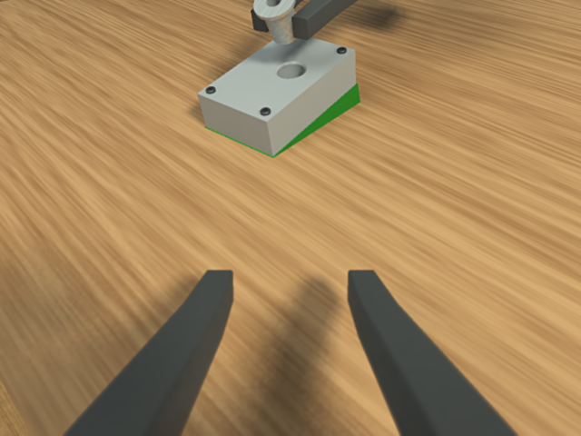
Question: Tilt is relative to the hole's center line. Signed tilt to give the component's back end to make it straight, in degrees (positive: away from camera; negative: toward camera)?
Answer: +18°
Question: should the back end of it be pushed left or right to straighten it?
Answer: right
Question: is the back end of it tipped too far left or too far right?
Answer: left
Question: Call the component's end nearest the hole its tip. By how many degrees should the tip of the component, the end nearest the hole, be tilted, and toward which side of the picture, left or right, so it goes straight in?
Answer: 11° to the left
